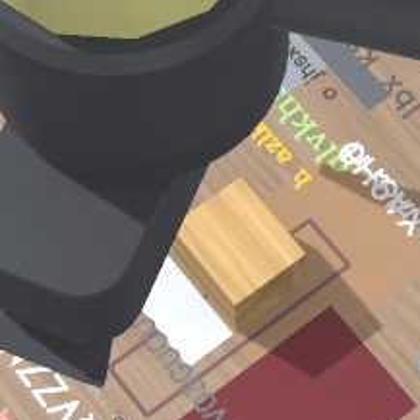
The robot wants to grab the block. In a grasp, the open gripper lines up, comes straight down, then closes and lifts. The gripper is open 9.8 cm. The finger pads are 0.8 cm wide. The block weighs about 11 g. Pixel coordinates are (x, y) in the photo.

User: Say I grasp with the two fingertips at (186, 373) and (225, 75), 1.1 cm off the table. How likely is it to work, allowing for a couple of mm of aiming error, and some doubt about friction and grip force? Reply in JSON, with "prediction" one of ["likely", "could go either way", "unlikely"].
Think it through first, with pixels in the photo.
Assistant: Way in: clear.
The fingers overlap it by 1.2 cm from their tips.
They meet a corner or a slope.
That's too steep for friction to hold.
Answer: {"prediction": "unlikely"}
